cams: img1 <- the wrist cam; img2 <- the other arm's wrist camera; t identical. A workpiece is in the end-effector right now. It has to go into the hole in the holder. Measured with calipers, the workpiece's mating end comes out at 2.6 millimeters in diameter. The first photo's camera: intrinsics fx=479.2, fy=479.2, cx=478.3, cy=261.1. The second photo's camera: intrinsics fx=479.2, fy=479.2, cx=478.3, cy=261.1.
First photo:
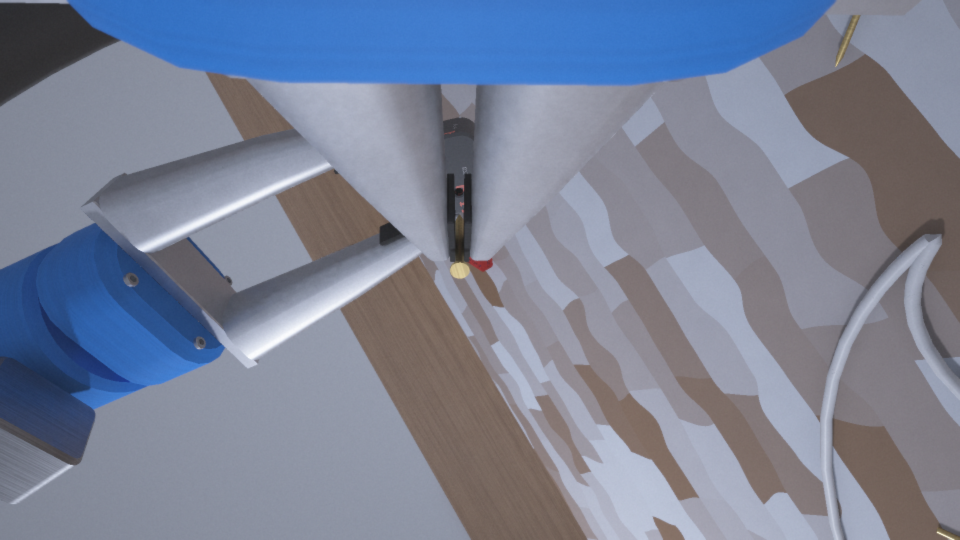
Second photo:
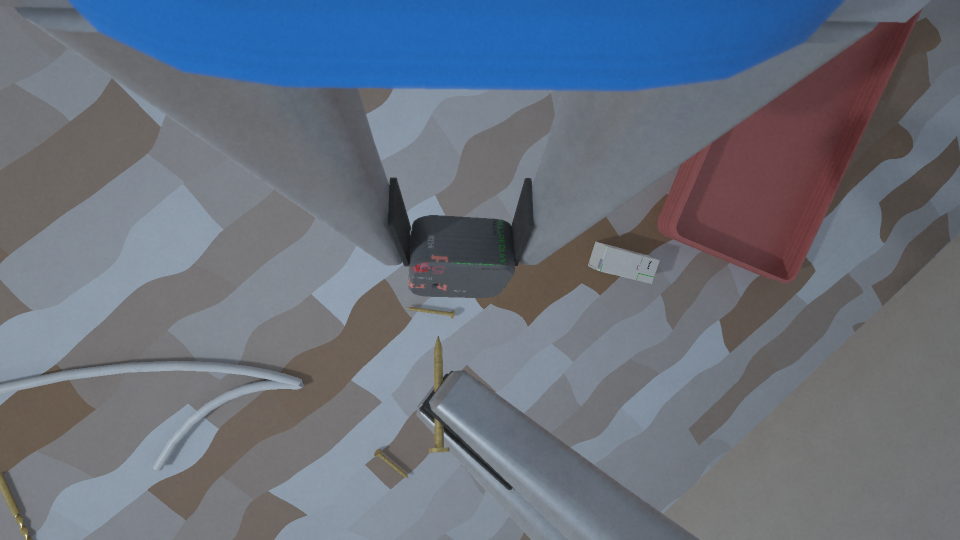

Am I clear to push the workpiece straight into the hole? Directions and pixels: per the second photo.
Yes. It's lined up and straight, so push it straight in.
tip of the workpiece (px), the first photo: (459, 214)
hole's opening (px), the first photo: (459, 192)
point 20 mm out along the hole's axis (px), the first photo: (459, 220)
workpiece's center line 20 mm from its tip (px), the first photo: (459, 246)
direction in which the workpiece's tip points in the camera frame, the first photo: [-0.04, -0.58, 0.82]
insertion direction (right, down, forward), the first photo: [-0.04, -0.58, 0.81]
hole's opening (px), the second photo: (438, 285)
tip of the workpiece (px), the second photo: (438, 336)
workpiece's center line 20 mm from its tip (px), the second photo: (438, 405)
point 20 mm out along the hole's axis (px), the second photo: (438, 348)
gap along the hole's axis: 16.1 mm
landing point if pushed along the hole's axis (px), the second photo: (437, 285)
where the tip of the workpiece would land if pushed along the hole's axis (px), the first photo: (459, 192)
